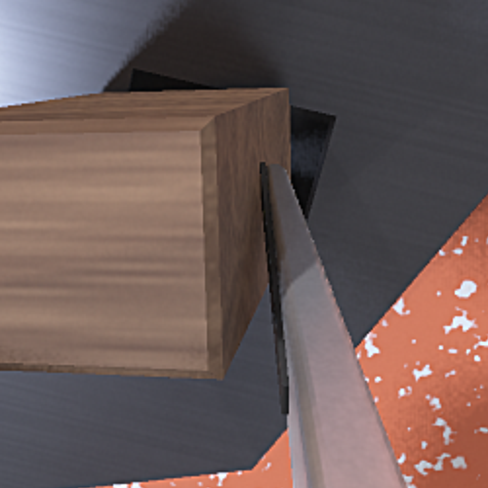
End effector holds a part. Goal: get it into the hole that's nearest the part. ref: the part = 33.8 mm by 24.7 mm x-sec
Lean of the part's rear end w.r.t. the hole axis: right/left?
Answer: left

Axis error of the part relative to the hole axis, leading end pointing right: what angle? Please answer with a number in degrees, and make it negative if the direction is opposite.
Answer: 9.1

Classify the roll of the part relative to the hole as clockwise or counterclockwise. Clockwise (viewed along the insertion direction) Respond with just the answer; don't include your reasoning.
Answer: counterclockwise

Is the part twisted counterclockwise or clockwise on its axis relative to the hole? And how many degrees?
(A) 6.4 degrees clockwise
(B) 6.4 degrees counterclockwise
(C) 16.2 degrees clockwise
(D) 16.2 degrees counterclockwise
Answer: D

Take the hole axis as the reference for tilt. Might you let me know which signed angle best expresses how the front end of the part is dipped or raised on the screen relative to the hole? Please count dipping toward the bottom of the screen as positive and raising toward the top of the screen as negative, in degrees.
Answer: +8.1°

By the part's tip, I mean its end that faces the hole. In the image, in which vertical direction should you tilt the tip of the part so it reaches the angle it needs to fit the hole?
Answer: Up

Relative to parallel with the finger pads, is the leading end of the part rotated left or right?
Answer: right

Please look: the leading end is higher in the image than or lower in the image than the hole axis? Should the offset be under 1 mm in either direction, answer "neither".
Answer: higher

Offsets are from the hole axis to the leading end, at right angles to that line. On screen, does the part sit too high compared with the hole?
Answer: Yes
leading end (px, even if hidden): (193, 161)
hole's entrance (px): (216, 166)
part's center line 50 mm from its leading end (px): (117, 206)
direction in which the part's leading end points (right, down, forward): [0.23, -0.10, 0.97]
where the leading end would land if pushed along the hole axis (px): (194, 153)
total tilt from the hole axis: 12.3 degrees
